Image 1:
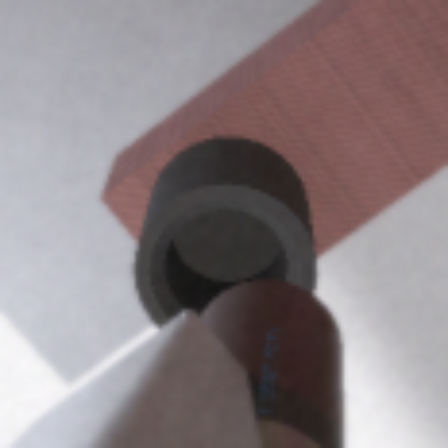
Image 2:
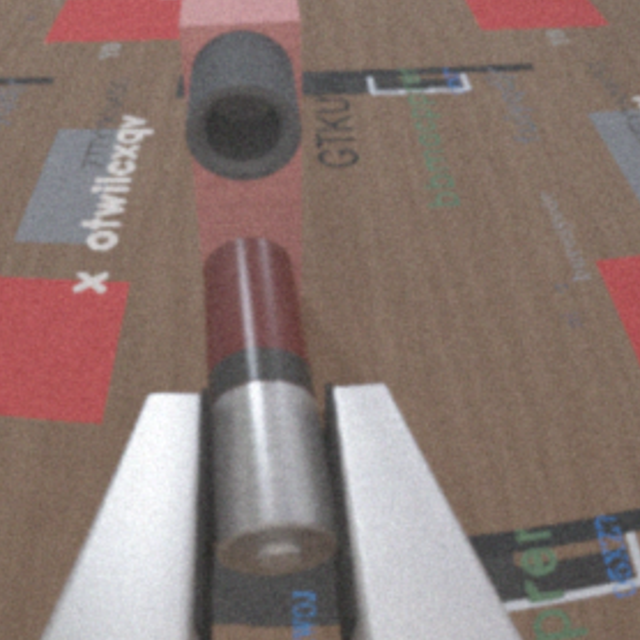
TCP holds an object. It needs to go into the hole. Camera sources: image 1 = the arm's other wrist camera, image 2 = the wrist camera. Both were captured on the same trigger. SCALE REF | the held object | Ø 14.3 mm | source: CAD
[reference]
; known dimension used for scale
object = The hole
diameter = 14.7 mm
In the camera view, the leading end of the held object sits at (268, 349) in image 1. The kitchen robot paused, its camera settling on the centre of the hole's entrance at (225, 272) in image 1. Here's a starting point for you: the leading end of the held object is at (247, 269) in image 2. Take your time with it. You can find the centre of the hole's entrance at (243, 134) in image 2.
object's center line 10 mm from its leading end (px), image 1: (262, 394)
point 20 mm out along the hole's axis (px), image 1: (222, 342)
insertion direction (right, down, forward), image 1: [0.01, -0.28, 0.96]
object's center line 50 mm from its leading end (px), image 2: (278, 551)
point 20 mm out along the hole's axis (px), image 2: (245, 203)
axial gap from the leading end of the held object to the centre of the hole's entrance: 0.0297 m
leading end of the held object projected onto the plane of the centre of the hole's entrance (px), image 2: (245, 160)
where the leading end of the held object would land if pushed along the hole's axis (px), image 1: (264, 243)

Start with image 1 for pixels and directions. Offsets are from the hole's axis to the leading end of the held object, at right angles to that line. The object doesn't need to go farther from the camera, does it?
Yes, it does.

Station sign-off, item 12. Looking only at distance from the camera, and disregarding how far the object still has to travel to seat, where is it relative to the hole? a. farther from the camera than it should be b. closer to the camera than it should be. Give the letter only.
b

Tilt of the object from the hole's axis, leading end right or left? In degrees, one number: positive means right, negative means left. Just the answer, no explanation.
+3

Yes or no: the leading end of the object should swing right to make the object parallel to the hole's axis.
no

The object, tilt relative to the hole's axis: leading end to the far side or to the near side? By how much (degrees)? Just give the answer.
far side, 1 degree

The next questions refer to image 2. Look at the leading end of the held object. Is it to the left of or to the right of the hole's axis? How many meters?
right, 0.0002 m
